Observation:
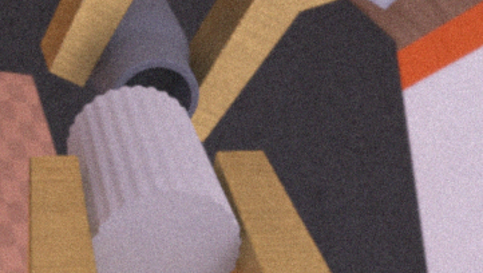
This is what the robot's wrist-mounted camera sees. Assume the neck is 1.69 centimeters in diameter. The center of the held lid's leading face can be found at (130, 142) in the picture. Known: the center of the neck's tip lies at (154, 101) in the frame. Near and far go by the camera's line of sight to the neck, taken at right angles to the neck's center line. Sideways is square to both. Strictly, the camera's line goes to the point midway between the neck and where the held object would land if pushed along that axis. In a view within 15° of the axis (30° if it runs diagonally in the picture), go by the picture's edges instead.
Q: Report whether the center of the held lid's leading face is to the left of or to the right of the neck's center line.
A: left
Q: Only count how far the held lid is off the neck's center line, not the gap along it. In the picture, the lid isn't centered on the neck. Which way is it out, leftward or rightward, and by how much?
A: Leftward, 7 mm
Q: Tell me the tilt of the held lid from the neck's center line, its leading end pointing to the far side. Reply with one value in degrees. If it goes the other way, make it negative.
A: 0
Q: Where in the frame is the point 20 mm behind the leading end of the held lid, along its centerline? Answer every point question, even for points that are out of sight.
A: (150, 208)
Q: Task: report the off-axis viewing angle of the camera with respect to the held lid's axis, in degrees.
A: 32
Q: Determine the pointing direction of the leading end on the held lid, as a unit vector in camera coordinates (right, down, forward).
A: [-0.08, -0.54, 0.84]
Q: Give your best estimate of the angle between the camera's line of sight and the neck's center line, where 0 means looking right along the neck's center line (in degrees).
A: 30
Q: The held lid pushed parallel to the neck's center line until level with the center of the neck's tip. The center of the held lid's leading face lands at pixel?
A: (120, 111)
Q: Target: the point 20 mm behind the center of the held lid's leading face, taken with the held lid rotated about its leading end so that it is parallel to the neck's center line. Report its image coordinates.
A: (150, 208)
